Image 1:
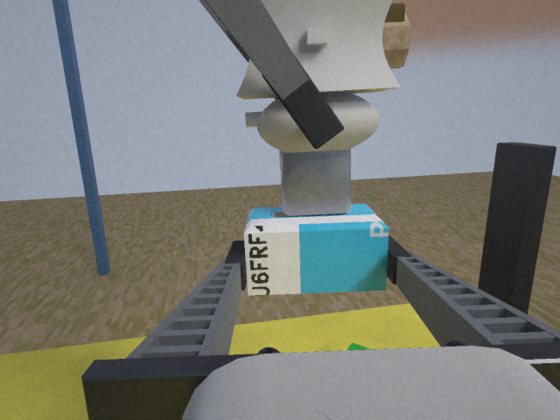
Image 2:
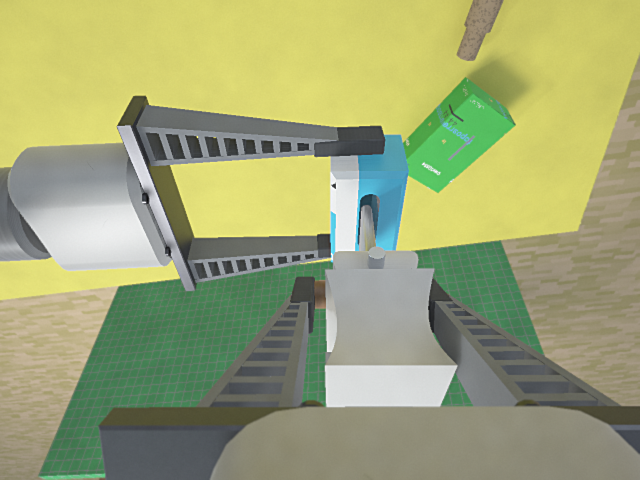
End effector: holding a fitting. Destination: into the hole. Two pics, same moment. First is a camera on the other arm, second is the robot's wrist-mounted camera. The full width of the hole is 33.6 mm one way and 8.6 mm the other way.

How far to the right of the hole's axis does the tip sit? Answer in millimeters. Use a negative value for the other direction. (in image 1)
+3
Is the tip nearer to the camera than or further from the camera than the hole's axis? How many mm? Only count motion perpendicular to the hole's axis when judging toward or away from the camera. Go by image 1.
nearer, 1 mm
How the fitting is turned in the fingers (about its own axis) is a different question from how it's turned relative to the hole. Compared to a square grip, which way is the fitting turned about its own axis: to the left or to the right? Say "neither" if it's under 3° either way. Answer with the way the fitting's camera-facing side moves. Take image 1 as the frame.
neither
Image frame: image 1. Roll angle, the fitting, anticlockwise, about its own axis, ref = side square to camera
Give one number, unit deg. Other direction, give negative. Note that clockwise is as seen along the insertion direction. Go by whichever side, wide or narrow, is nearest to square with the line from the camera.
+6
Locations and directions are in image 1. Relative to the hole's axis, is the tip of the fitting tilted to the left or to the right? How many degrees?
right, 1°
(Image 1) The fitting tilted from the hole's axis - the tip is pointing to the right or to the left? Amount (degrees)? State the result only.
right, 1°
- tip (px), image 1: (316, 213)
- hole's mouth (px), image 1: (308, 213)
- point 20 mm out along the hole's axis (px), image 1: (308, 168)
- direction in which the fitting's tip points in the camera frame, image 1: [0.05, 0.96, 0.26]
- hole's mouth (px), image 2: (368, 222)
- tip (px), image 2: (364, 228)
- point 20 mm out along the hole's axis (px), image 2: (371, 255)
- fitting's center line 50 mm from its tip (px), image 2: (373, 320)
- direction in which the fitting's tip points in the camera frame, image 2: [0.01, -0.71, 0.70]
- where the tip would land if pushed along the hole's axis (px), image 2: (364, 227)
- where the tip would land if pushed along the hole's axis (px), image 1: (316, 214)
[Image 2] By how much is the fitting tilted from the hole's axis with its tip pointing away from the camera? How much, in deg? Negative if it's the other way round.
+1
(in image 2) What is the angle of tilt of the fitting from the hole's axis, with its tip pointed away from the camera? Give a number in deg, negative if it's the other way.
+1
